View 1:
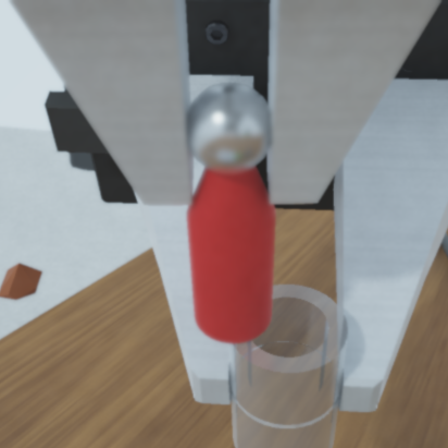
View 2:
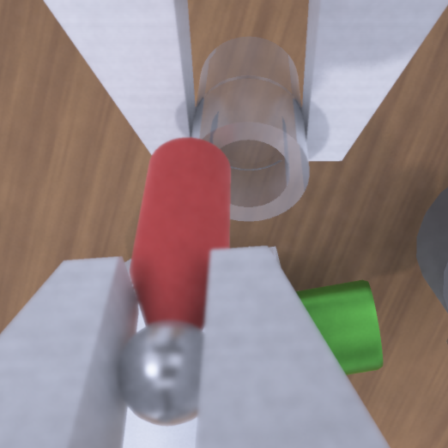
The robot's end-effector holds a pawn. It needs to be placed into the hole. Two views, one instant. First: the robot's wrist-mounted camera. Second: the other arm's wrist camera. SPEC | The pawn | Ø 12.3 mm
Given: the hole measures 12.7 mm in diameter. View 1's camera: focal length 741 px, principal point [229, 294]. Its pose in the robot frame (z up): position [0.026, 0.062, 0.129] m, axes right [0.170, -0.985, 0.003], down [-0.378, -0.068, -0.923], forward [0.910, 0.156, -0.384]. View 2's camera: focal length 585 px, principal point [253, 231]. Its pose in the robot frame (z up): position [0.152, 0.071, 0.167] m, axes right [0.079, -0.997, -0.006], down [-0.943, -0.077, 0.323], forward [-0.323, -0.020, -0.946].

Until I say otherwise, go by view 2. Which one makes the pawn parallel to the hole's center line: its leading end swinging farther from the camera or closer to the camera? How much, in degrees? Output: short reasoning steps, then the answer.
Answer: If it were straight, the pawn would be seen about 36° from end-on
It's seen about 38° from end-on
Its back end leans 38 - 36 = 2° farther from the camera, so its leading end points closer to the camera
So: 2 degrees farther
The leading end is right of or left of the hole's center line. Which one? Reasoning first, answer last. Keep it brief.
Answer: Leading end at [190, 169], hole at [248, 175]
Gap along the axis ≈ 0.4 mm
Pushed straight in, it lands at [190, 167]
Its miss has a component of 58.3 px left
Scale that way ≈ 6.6 px/mm
Offset = 58.3 / 6.6 = 8.8 mm
So: left
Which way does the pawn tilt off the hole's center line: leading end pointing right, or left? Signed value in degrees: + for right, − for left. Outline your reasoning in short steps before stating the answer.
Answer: Leading end at [190, 169]
30 mm back along its center line: [173, 332]
If it were straight, that would be at [168, 325]
The difference has a component of 5.2 px right
At about 8.92 px/mm, that's 5.2 / 8.92 = 0.6 mm
Its back end leans asin(0.6 / 30) = 1° that way, so its leading end points left
So: -1
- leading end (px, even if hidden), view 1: [233, 315]
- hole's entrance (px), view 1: [287, 326]
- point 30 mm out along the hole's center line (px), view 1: [294, 167]
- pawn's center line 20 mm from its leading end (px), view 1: [231, 220]
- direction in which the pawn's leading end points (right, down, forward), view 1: [0.02, 0.67, 0.74]
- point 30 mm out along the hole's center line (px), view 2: [246, 330]
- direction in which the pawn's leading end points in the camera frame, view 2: [-0.02, -0.70, 0.72]
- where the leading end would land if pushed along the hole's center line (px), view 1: [233, 317]
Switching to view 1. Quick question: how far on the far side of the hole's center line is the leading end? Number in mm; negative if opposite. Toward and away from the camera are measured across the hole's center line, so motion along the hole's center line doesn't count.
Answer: 1.9
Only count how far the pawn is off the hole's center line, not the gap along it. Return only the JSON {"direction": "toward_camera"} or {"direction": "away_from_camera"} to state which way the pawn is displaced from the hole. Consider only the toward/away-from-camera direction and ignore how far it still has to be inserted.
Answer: {"direction": "away_from_camera"}
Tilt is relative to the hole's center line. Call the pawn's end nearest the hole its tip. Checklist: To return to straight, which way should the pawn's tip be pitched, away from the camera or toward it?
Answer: The tip should be pitched 3° toward the camera.
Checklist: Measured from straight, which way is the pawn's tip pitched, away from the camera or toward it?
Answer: The tip is pitched 3° away from the camera.
